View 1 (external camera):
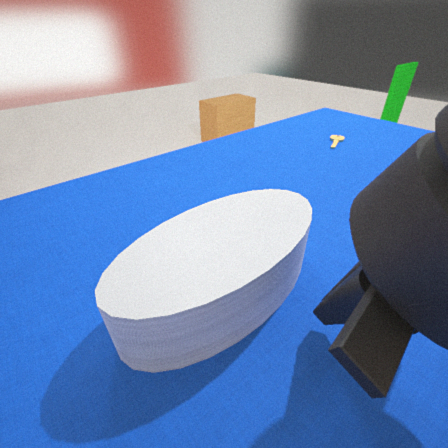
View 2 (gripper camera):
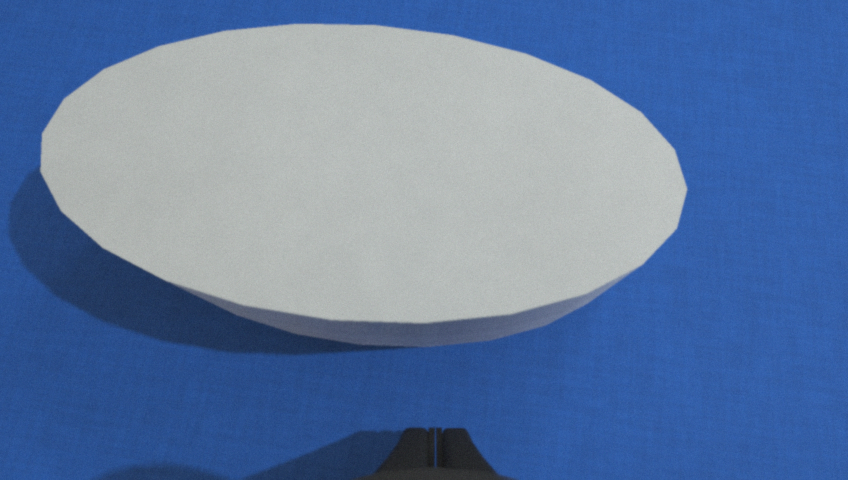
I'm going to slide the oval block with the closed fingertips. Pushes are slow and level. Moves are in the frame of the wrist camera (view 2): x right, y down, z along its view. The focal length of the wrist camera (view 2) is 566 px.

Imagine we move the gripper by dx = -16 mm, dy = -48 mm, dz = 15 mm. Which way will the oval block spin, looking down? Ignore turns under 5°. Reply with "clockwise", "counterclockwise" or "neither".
neither

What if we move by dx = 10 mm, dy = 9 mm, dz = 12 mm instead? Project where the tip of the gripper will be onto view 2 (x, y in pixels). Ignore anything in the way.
(474, 464)

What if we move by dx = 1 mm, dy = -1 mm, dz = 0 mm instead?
(440, 441)
